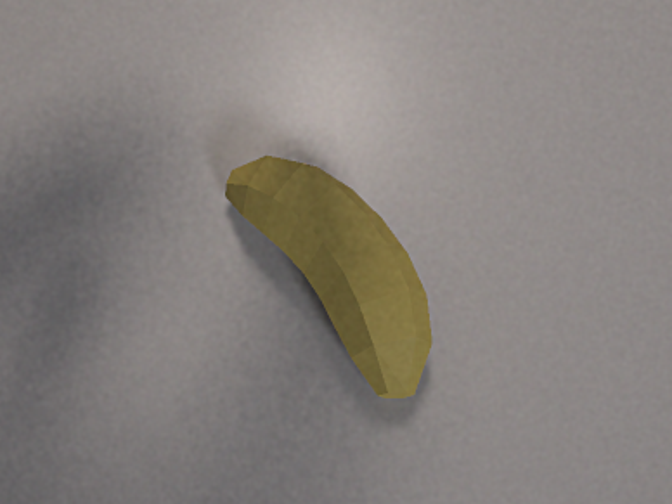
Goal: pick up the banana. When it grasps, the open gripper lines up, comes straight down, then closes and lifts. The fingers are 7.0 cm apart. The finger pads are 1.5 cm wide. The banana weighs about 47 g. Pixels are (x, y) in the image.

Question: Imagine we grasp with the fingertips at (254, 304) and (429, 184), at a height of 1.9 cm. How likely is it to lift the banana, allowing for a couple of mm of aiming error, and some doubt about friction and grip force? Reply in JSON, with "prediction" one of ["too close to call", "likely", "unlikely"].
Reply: {"prediction": "too close to call"}
